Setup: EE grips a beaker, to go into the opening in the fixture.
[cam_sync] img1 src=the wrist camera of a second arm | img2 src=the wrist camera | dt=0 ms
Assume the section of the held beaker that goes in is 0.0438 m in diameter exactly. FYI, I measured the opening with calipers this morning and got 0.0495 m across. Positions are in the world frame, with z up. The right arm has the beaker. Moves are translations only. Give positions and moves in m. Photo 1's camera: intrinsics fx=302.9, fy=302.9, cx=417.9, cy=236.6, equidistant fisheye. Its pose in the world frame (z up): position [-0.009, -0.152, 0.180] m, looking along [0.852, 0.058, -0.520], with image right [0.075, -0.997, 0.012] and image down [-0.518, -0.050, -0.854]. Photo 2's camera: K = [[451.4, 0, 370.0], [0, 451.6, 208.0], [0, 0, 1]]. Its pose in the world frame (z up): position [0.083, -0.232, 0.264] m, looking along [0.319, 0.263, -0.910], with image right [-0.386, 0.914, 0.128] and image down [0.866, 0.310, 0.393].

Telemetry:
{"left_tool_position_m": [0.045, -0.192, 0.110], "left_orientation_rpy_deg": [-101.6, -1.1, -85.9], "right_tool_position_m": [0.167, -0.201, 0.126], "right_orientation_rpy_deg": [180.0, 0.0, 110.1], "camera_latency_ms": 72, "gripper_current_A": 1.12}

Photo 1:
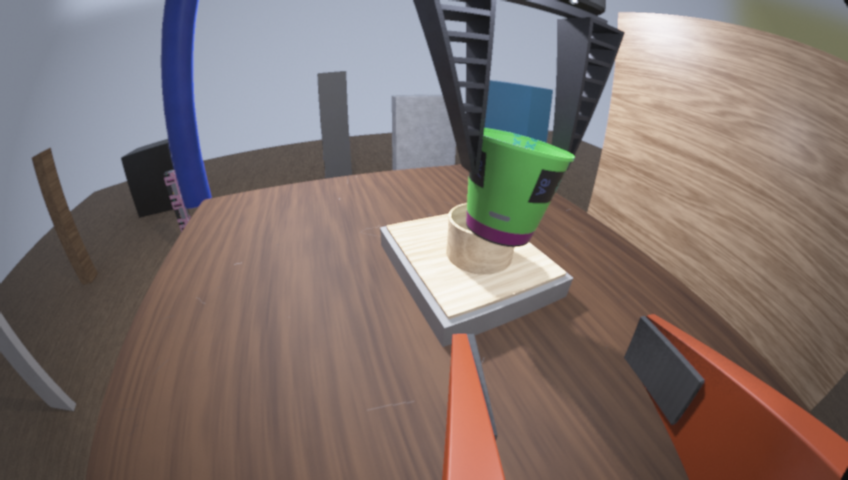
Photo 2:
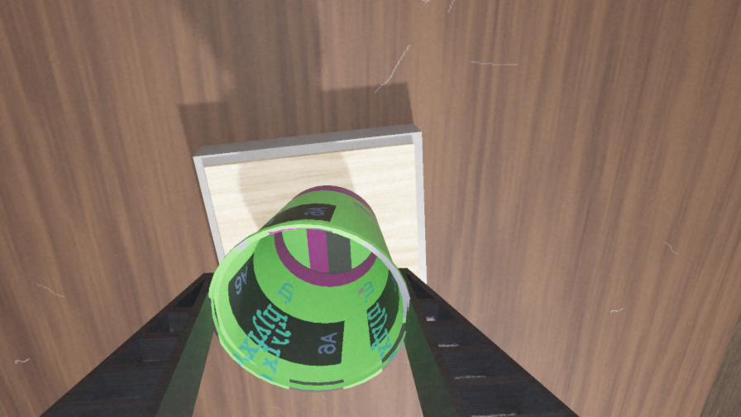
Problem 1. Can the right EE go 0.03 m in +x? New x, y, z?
[0.197, -0.201, 0.126]
